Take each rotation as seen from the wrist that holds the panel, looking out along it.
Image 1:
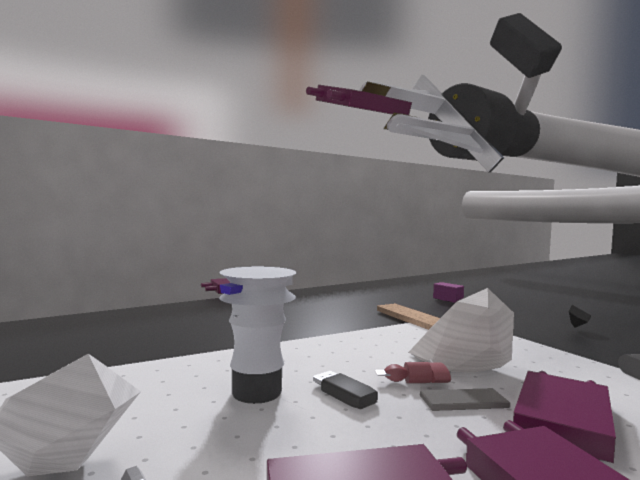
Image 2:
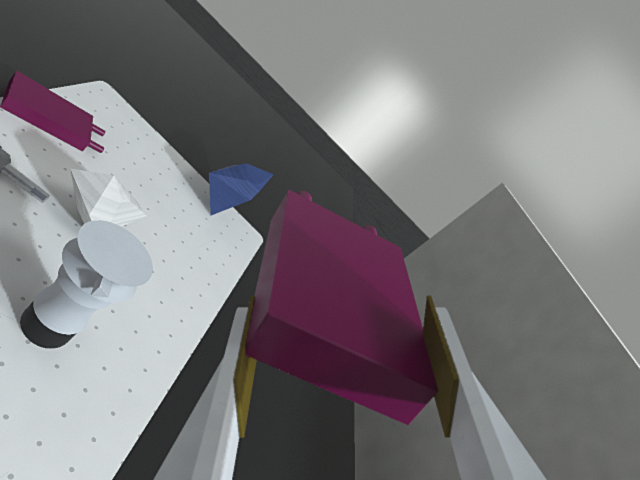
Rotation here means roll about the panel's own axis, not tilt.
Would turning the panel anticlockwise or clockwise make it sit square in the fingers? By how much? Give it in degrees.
anticlockwise, 29°

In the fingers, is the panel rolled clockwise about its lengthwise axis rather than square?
yes

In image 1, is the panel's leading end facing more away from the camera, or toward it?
toward
